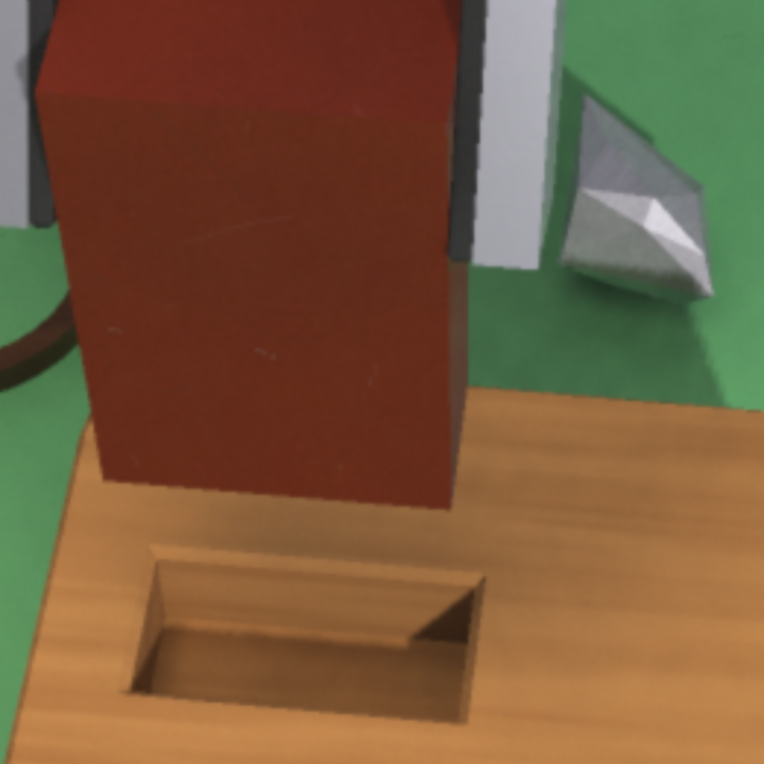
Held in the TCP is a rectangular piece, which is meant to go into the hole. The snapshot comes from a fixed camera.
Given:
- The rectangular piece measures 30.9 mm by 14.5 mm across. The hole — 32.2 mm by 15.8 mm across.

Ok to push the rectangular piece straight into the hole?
Yes. It's lined up and straight, so slide it straight in.
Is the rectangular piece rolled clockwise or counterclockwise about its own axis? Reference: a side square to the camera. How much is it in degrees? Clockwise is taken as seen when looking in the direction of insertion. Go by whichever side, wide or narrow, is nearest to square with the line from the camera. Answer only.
12.0 degrees clockwise
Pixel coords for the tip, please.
(288, 430)
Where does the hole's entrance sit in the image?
(304, 632)
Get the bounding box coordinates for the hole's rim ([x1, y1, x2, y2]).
[128, 553, 475, 715]
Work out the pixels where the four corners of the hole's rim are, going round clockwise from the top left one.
(155, 553), (475, 580), (458, 715), (128, 686)
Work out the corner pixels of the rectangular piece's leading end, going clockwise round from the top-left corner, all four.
(131, 353), (468, 381), (451, 510), (102, 481)
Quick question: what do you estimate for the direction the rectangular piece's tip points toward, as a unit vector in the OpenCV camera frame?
[-0.01, 0.59, 0.81]
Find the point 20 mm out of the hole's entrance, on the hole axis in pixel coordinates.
(294, 514)
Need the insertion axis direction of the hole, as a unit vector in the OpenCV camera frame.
[-0.01, 0.59, 0.81]
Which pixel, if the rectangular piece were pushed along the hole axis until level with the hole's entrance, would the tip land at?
(304, 631)
